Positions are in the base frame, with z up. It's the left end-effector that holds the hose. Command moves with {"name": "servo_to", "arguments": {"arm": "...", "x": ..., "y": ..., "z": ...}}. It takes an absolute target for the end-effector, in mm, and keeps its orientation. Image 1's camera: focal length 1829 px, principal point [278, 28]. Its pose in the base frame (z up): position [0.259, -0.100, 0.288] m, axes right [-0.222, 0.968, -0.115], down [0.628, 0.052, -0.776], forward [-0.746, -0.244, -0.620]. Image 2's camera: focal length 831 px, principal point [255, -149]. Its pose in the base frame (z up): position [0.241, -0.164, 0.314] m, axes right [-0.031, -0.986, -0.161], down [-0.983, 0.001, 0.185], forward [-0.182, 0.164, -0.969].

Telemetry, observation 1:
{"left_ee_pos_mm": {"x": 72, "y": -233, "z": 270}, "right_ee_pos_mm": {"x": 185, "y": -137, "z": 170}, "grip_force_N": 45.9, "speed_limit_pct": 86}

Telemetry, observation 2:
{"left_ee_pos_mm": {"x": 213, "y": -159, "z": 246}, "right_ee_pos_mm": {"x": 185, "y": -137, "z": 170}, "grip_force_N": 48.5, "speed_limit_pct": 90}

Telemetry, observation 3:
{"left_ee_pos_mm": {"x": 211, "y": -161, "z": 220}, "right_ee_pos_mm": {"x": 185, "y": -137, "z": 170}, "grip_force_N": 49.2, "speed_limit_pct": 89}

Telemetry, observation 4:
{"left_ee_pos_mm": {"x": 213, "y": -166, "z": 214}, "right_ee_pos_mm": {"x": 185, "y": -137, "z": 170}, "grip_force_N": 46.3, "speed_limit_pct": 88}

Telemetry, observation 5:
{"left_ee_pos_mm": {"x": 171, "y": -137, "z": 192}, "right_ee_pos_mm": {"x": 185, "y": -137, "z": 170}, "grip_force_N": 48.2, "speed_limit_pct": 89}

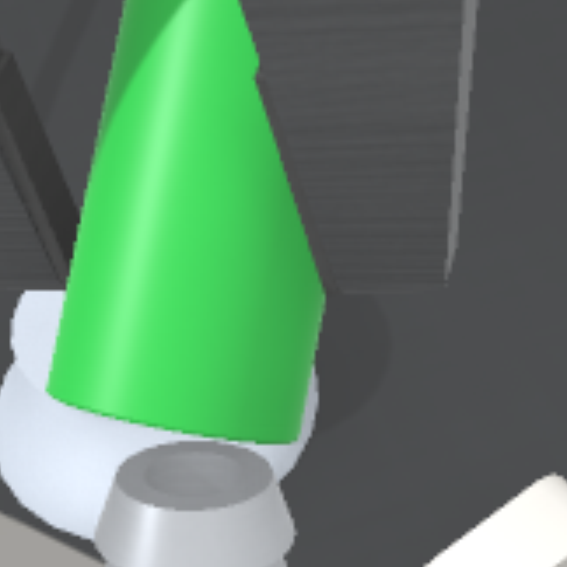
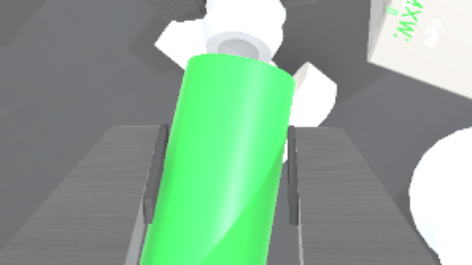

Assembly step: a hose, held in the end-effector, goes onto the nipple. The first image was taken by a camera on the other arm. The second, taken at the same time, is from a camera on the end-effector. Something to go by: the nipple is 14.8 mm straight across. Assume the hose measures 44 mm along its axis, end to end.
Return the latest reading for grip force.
48.2 N
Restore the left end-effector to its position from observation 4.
{"name": "servo_to", "arguments": {"arm": "left", "x": 213, "y": -166, "z": 214}}
